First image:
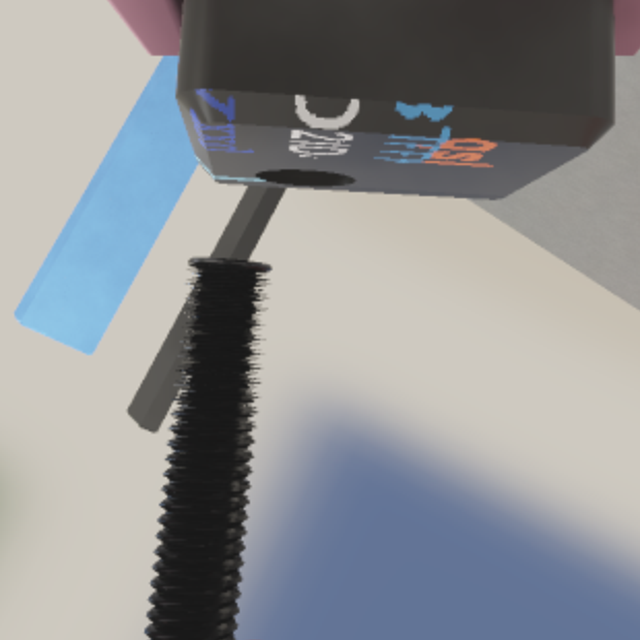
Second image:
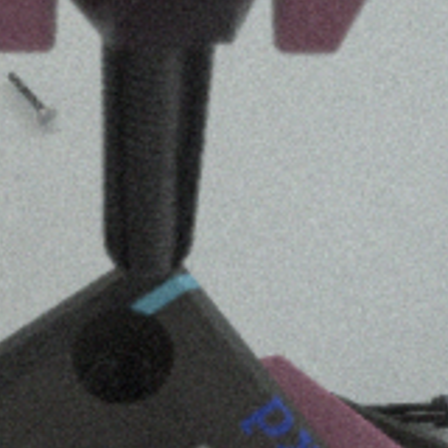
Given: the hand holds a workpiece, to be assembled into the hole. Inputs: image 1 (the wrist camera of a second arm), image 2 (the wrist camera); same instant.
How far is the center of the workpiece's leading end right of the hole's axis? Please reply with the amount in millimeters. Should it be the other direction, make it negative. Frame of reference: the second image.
2
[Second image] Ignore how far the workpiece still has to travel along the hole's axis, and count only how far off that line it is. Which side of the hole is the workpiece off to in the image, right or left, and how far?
Right, 2 mm
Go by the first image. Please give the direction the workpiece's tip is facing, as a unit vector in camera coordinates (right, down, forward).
[0.08, -0.98, 0.19]
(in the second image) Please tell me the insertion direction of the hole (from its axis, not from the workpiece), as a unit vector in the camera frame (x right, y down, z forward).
[-0.01, 0.51, 0.86]
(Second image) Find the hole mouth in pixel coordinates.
(123, 355)
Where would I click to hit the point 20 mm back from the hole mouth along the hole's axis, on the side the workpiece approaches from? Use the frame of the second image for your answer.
(119, 259)
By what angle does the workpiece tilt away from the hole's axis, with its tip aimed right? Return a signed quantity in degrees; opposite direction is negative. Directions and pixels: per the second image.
-1
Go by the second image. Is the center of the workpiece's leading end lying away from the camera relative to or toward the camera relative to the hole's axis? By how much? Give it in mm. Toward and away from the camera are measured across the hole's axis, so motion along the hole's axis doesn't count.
Away, 8 mm
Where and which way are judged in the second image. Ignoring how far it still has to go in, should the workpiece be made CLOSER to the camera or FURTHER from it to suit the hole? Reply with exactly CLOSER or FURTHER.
CLOSER
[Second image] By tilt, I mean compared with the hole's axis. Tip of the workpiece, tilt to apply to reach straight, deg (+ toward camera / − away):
-2°
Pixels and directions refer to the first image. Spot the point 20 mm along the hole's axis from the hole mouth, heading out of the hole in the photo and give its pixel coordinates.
(292, 410)
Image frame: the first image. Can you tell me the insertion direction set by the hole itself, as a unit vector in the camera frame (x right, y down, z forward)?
[0.04, -0.98, 0.20]
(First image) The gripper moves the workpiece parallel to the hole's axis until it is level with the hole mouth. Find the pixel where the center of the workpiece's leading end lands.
(236, 182)
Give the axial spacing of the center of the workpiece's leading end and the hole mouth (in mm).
7 mm
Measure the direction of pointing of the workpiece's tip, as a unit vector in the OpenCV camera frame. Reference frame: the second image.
[-0.04, 0.54, 0.84]
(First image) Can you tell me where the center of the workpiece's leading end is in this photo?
(230, 261)
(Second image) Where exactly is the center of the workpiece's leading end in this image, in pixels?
(147, 239)
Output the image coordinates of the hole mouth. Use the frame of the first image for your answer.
(305, 178)
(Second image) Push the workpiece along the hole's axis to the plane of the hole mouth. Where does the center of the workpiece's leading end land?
(147, 274)
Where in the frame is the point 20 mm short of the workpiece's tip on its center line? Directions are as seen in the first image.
(206, 489)
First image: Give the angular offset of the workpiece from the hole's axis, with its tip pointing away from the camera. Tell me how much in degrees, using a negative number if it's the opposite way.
-1
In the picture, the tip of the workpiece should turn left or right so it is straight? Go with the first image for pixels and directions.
left
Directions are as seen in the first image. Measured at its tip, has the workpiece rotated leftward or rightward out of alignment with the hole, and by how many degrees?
Rightward, 2°
